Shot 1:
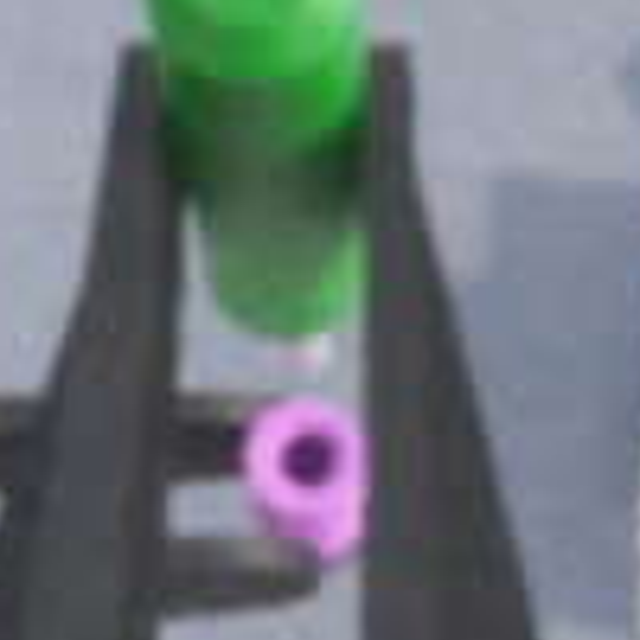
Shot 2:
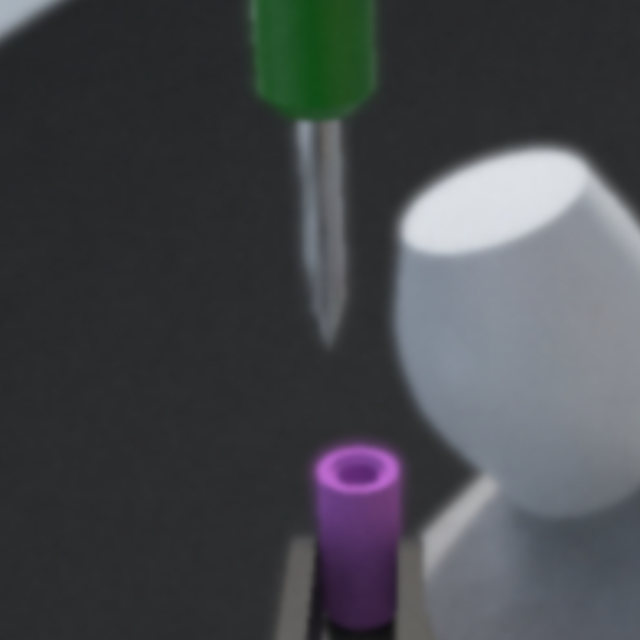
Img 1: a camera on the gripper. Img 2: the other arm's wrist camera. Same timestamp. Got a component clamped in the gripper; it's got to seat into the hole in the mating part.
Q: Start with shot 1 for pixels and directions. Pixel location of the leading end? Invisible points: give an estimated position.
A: (302, 373)

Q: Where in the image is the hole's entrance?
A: (305, 457)

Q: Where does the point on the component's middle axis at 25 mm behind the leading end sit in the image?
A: (288, 268)

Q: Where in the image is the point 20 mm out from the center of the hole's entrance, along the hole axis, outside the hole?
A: (298, 388)

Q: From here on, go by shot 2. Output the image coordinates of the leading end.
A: (328, 348)

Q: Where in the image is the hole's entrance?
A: (357, 469)

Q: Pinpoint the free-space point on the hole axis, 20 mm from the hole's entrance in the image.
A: (352, 295)

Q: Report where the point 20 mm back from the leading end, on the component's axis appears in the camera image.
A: (319, 154)

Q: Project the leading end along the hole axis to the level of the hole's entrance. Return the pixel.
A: (333, 467)

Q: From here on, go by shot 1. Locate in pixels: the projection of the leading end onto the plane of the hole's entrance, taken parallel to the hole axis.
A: (307, 422)

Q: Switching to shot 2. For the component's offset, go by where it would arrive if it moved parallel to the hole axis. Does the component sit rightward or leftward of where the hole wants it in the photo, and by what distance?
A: Leftward, 2.6 mm

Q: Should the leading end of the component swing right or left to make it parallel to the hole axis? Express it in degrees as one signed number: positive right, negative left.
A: 0

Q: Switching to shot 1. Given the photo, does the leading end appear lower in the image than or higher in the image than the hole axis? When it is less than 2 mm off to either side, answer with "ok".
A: Higher

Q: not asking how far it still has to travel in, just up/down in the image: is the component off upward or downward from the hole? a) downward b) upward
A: b
